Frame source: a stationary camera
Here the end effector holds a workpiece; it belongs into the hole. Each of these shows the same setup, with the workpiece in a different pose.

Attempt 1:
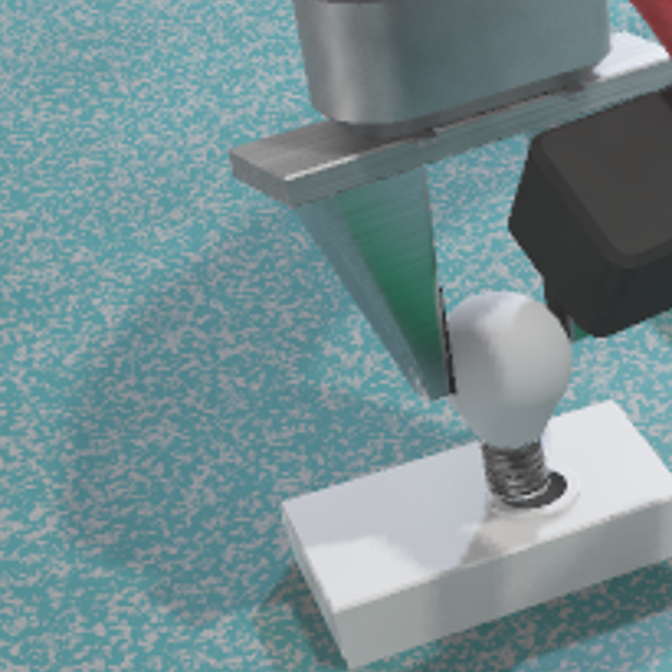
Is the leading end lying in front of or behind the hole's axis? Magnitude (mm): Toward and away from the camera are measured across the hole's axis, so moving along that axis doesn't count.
in front, 2.1 mm

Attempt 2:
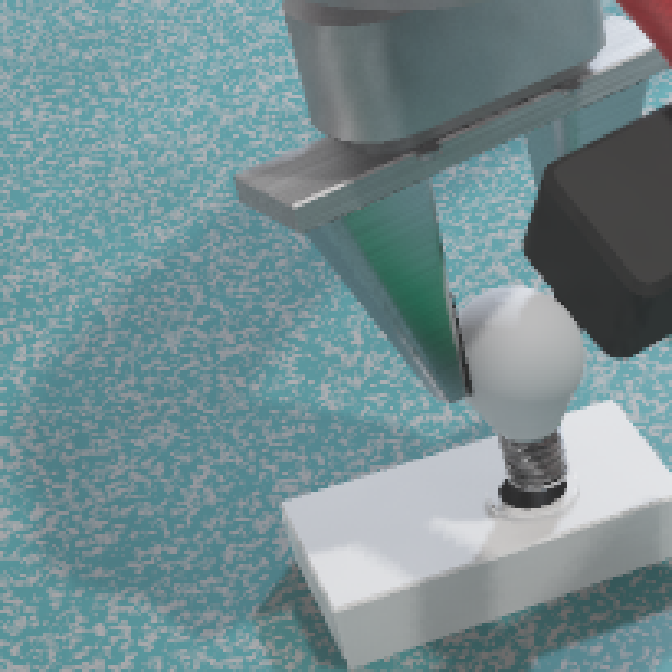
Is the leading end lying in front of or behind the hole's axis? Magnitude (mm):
behind, 0.6 mm

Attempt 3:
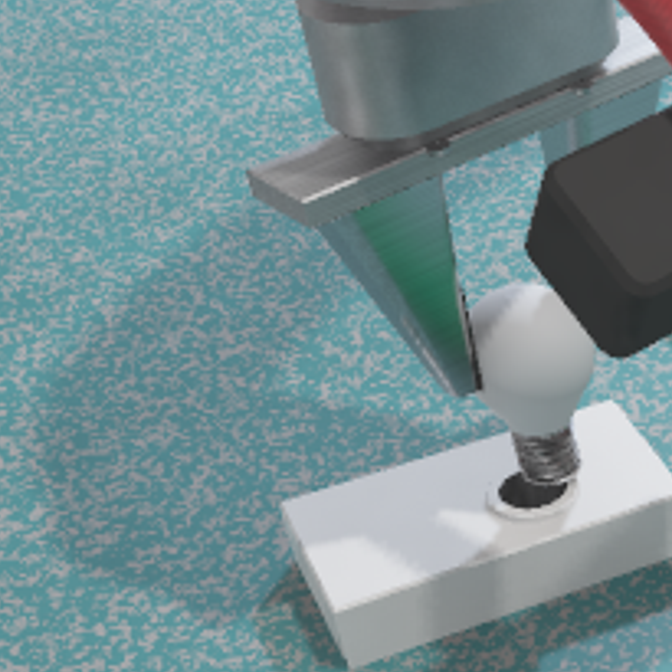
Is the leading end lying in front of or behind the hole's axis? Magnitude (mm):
behind, 3.4 mm

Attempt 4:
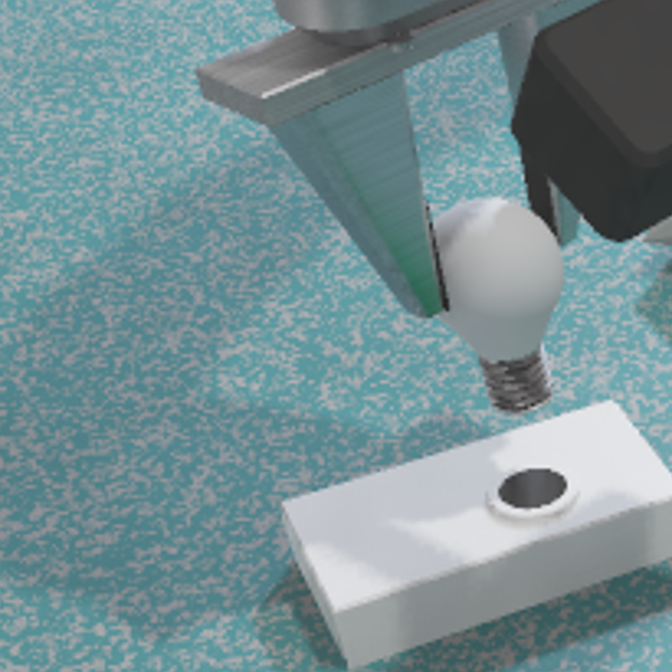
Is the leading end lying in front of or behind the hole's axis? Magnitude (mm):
in front, 1.1 mm

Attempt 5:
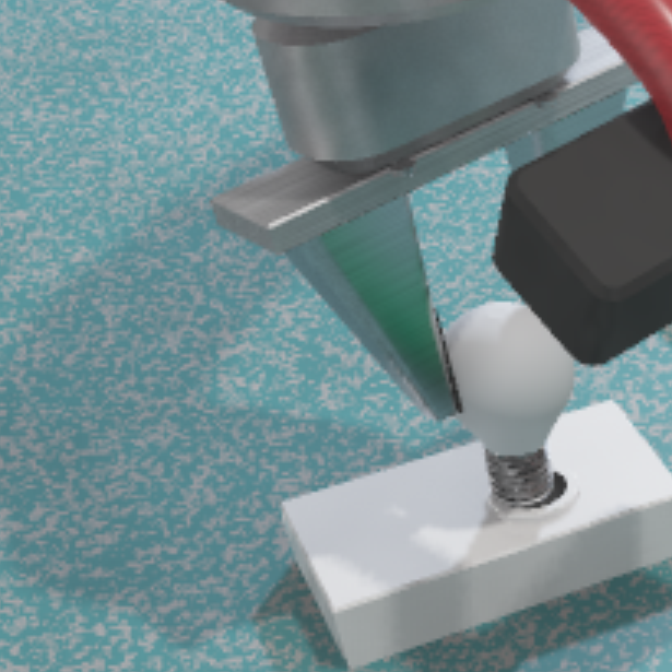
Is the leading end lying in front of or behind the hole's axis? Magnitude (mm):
in front, 0.7 mm

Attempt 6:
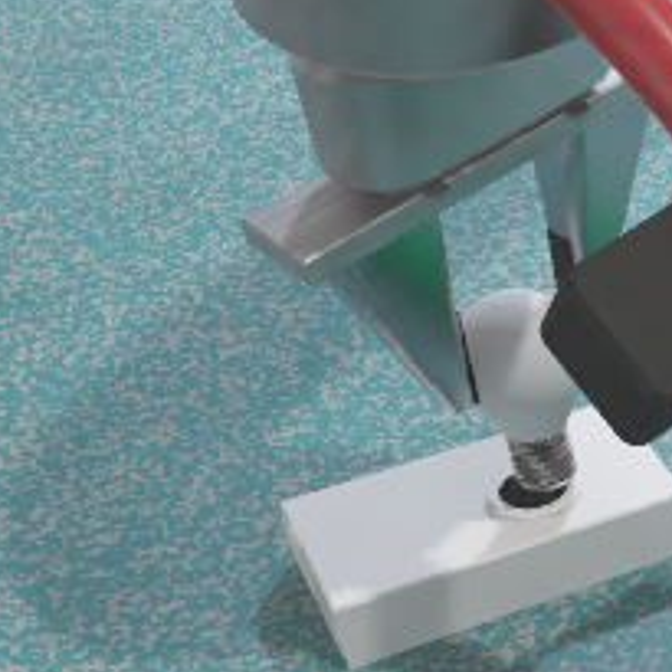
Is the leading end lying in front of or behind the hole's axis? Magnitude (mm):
behind, 1.4 mm

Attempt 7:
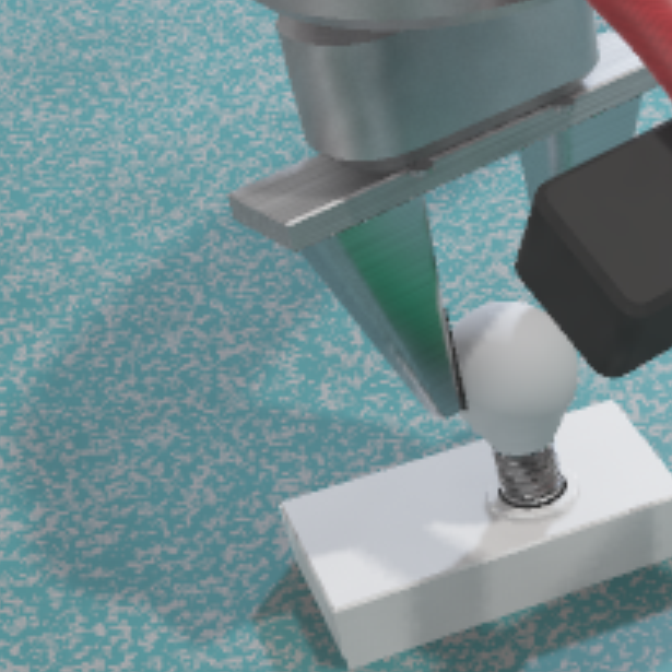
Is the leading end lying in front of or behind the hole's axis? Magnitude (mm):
0.0 mm

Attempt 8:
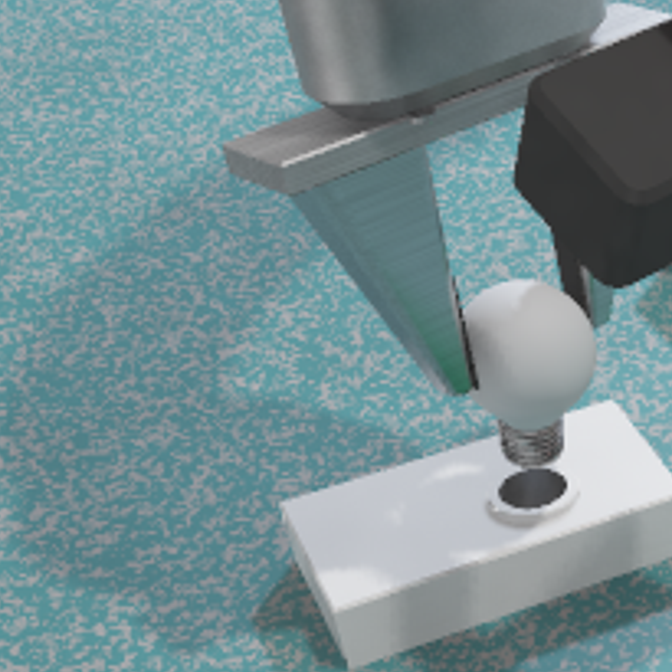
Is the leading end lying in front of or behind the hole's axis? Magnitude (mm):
in front, 2.3 mm
